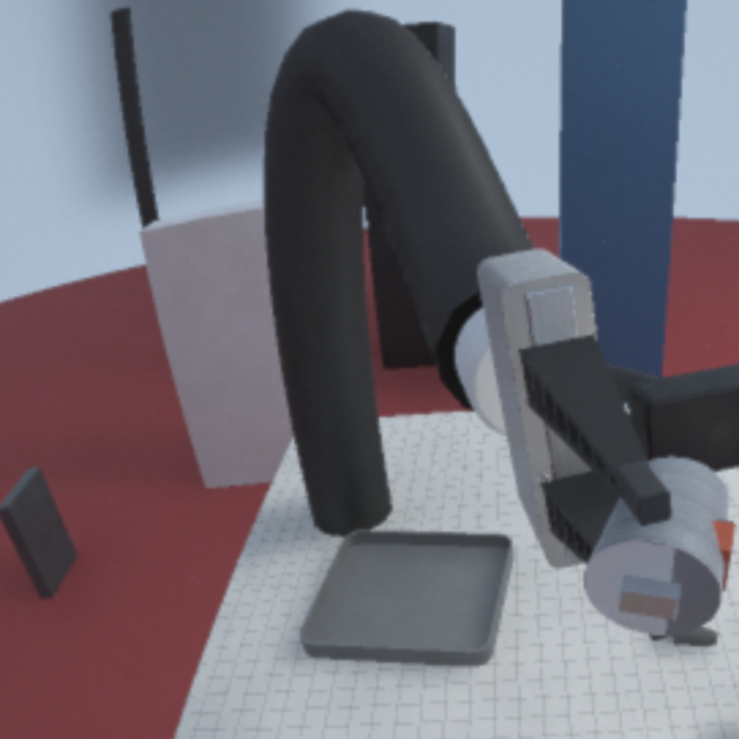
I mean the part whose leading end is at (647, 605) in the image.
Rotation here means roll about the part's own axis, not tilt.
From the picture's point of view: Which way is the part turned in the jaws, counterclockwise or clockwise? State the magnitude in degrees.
clockwise, 8.4 degrees

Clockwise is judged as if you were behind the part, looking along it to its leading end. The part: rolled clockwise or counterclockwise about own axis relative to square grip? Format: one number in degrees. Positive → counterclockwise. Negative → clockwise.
8.4

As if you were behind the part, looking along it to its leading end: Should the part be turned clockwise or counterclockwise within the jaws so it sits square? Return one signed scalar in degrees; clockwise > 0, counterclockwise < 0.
8.4

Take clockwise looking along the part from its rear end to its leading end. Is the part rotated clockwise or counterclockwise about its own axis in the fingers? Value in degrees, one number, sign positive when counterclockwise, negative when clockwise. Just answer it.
8.4
